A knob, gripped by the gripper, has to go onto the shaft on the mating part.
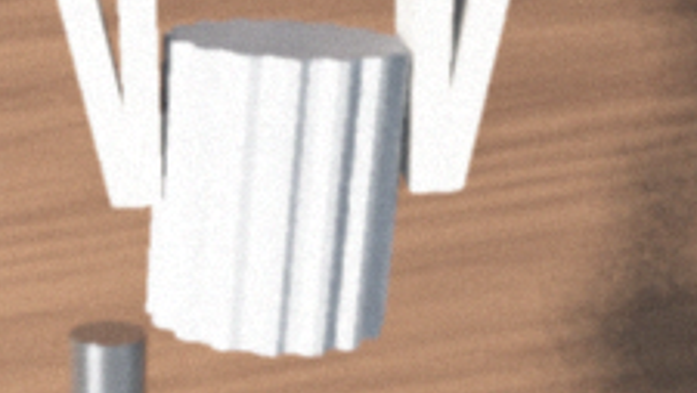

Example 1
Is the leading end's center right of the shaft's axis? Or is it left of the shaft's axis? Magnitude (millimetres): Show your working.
Leading end at (264, 316), shaft at (107, 333)
Gap along the axis ≈ 1.4 mm
Pushed straight on, it lands at (264, 334)
Its miss has a component of 156.3 px right
Scale that way ≈ 13.61 px/mm
Offset = 156.3 / 13.61 = 11.5 mm
=> 11.5 mm right
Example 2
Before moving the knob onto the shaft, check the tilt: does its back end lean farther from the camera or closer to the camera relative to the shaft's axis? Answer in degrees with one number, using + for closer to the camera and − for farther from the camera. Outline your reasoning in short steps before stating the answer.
If it were straight, the knob would be seen about 71° from end-on
It's seen about 72° from end-on
Its back end leans 72 - 71 = 1° farther from the camera, so its leading end points closer to the camera
=> -1
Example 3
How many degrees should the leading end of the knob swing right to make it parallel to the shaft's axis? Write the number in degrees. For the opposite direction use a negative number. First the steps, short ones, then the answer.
Leading end at (264, 316)
20 mm back along its center line: (287, 42)
If it were straight, that would be at (274, 42)
The difference has a component of 13.2 px right
At about 14.55 px/mm, that's 13.2 / 14.55 = 0.9 mm
Its back end leans asin(0.9 / 20) = 3° that way, so its leading end points left
=> +3
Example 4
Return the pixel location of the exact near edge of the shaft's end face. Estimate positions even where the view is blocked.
(106, 346)
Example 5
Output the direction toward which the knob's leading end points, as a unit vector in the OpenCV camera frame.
[-0.03, 0.93, 0.36]
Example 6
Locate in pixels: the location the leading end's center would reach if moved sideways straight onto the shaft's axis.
(107, 315)
